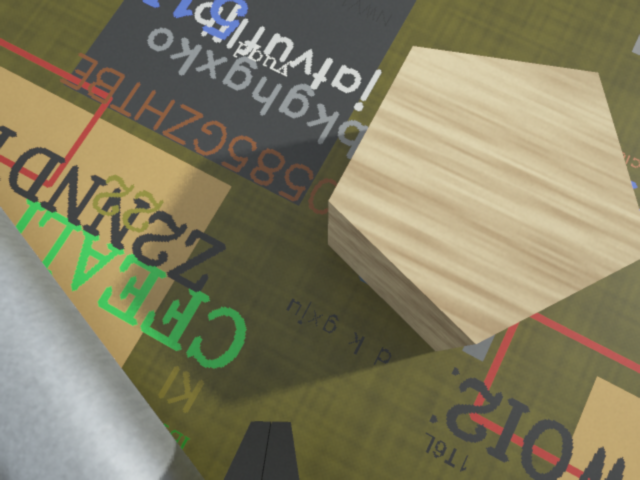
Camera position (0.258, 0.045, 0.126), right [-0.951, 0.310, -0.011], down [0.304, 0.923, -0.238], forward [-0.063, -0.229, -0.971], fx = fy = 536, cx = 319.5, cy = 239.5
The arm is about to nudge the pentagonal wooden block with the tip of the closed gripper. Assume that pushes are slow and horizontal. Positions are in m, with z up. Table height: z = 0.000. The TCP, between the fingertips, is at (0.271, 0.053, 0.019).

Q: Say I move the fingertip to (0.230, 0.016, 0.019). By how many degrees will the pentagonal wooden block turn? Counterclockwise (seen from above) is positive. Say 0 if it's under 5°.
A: -22

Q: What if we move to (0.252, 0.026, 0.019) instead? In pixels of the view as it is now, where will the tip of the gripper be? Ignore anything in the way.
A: (325, 269)
